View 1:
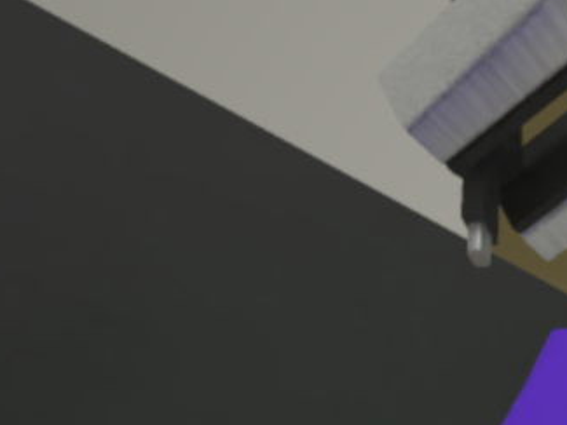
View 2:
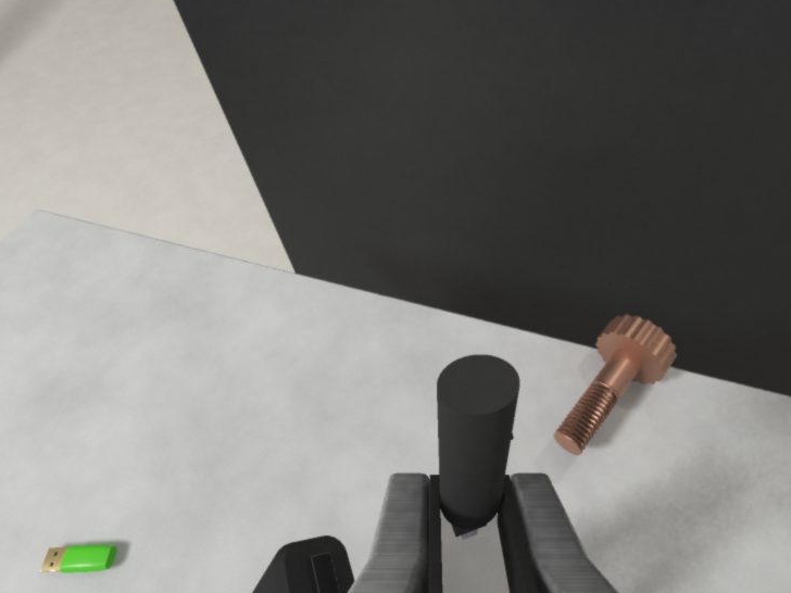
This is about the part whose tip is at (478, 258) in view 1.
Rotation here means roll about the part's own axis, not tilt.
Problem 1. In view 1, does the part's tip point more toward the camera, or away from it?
Toward

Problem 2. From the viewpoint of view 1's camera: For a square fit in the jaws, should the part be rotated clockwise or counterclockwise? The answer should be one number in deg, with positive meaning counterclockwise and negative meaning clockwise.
19

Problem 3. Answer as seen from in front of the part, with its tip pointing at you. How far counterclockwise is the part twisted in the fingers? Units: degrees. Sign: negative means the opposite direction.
-19
